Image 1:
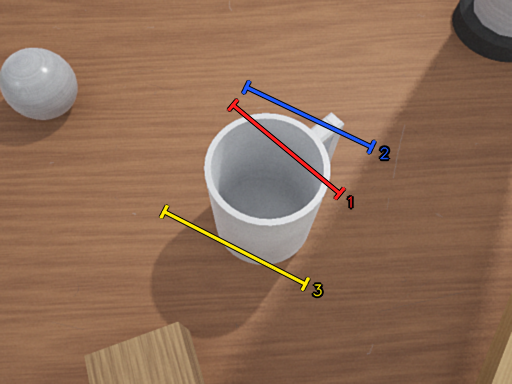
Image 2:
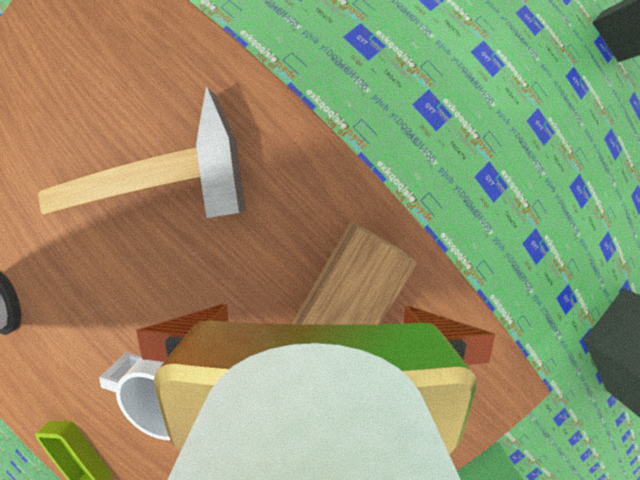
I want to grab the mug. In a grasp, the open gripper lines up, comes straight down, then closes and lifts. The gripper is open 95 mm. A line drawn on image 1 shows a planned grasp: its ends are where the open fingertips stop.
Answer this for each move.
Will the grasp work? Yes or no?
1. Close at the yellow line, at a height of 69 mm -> No
